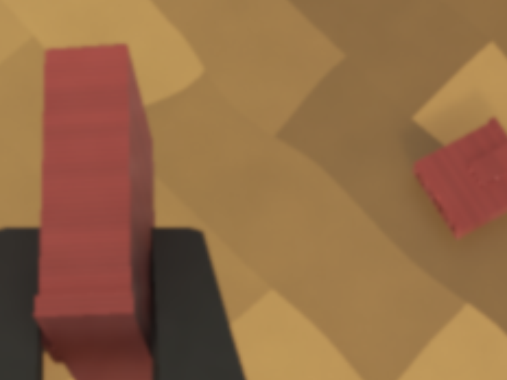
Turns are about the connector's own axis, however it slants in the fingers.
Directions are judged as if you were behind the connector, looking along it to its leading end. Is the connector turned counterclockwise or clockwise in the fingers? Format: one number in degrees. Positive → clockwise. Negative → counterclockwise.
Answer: -8
